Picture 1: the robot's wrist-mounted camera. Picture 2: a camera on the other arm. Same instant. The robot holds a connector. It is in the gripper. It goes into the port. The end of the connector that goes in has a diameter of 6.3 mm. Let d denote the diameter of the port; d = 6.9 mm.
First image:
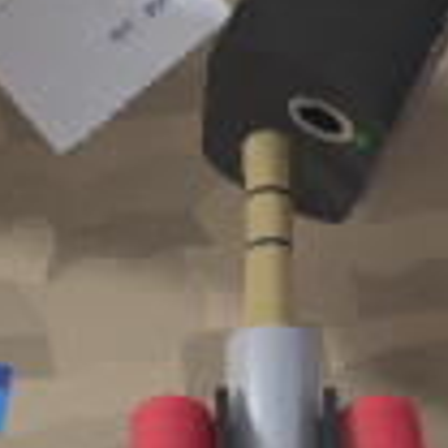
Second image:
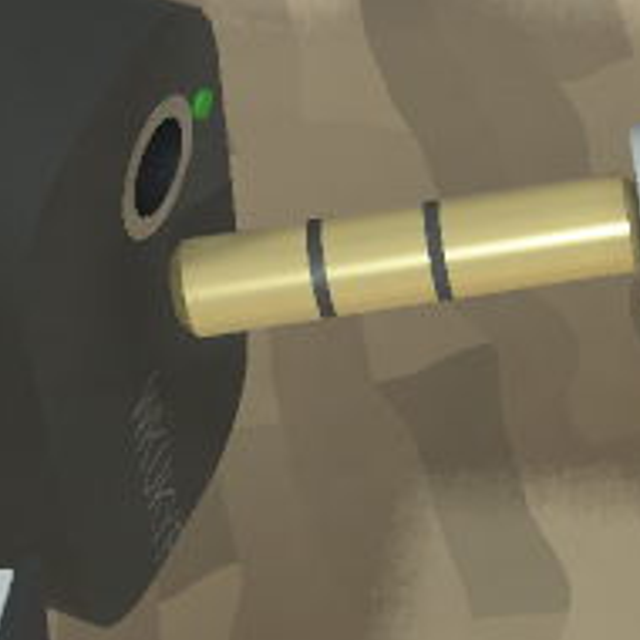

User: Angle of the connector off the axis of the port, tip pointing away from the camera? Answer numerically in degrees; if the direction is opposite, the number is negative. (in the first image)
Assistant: 12
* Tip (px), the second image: (178, 290)

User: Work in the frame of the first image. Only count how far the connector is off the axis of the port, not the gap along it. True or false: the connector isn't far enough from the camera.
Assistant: False
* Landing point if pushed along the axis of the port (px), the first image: (279, 113)

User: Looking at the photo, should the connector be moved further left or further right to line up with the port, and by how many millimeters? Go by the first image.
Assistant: Further right, 5.4 mm

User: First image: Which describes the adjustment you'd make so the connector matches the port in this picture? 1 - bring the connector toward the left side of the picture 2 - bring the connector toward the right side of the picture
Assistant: 2
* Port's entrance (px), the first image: (321, 119)
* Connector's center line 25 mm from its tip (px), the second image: (564, 231)
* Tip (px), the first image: (266, 138)
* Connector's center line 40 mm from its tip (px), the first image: (272, 415)

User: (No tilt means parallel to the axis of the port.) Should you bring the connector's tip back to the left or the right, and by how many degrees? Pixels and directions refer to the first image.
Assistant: The right, 25°

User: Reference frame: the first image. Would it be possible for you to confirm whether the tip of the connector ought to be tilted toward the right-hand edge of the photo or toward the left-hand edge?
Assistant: It ought to be tilted toward the right-hand edge.
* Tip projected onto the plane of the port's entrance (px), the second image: (123, 272)
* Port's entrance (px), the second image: (158, 167)
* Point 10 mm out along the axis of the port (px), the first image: (288, 184)
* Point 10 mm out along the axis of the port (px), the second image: (299, 212)
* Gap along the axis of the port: 3.9 mm
